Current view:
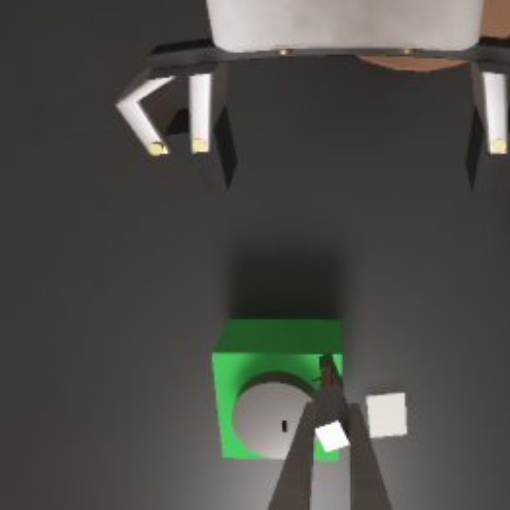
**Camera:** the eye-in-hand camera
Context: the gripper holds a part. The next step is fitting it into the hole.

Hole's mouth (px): (284, 426)
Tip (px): (331, 359)
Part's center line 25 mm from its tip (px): (331, 388)
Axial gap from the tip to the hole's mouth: 28.6 mm
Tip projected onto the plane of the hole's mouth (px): (331, 332)
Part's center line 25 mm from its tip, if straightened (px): (330, 388)
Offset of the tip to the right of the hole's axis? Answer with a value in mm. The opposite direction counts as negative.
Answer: 18.6
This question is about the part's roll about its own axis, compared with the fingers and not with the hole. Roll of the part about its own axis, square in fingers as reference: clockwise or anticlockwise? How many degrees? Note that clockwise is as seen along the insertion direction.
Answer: Can't tell exactly from this view: probably between 10° clockwise and 31° anticlockwise. I'd look again from closer, or from another side.
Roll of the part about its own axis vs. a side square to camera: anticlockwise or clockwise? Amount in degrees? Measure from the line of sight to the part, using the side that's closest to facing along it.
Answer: Hard to tell from this view: probably between 8° clockwise and 33° anticlockwise. A closer look or another angle would help.
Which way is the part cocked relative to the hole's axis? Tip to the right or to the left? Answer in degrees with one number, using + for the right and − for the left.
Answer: -1
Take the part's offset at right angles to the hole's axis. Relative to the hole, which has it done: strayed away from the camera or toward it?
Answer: toward
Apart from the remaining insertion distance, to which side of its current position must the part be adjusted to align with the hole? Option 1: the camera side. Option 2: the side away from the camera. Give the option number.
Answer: 2
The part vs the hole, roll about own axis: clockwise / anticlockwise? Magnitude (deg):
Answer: Unclear from this view: somewhere between 4° anticlockwise and 45° anticlockwise. I'd look again from closer, or from another side.
